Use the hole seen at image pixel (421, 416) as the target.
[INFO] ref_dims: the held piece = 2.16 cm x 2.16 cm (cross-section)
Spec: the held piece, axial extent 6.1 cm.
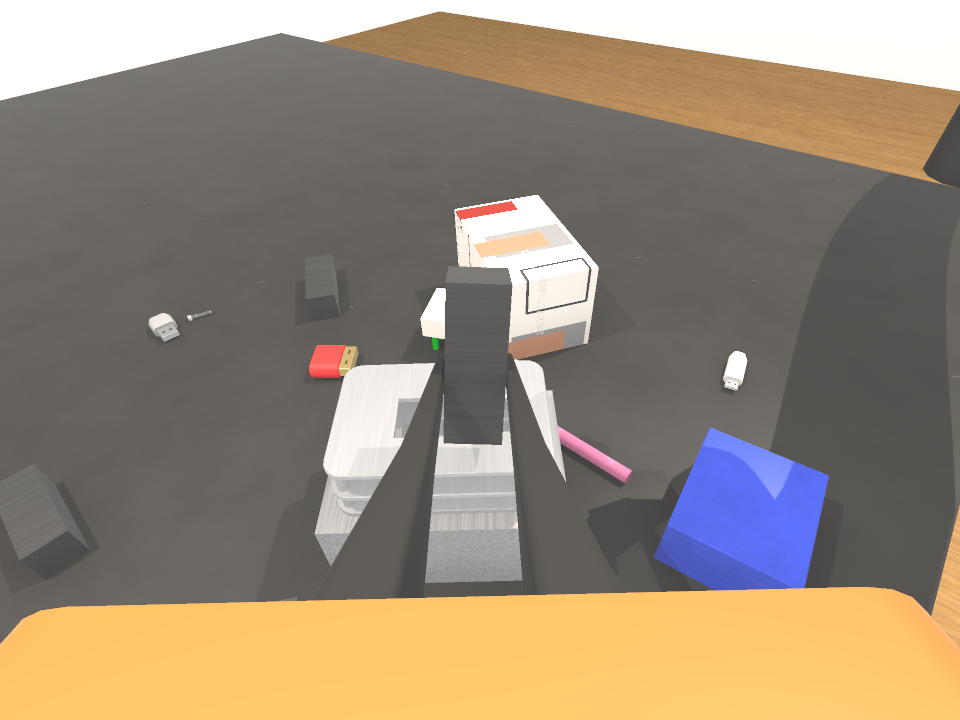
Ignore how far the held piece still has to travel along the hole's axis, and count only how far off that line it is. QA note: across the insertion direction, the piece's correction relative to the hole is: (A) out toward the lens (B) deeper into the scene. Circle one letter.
B
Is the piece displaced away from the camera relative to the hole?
No
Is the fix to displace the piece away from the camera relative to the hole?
Yes
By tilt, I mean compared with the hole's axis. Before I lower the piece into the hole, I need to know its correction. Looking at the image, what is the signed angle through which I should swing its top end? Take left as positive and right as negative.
6.7°
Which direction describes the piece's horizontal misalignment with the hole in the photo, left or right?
Right
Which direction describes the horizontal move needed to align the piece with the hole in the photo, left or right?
Left
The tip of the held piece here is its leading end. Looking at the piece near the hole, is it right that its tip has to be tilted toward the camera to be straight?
No
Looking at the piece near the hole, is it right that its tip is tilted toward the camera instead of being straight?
Yes
